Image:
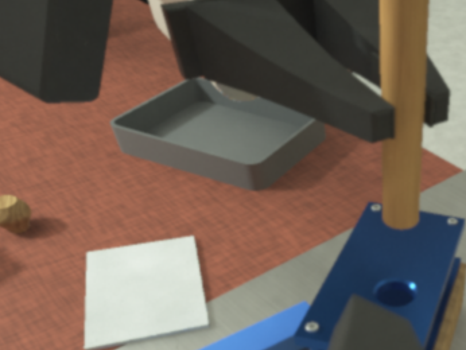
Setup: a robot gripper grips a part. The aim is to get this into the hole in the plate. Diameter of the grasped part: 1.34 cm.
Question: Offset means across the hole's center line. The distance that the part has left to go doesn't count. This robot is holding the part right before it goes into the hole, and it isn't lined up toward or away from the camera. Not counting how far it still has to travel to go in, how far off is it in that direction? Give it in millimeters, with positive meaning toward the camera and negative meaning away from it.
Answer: -2.6 mm
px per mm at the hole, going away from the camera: 1.6
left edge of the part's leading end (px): [382, 217]

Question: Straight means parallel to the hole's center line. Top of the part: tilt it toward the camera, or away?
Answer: Away

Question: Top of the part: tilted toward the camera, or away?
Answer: Toward
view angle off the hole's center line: 49°
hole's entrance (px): [395, 292]
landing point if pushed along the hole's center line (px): [400, 288]
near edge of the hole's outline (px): [395, 305]
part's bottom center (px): [400, 217]
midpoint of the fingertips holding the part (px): [413, 118]

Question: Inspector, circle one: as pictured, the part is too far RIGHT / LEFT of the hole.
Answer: Right
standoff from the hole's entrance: 33.7 mm
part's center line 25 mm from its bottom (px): [401, 155]
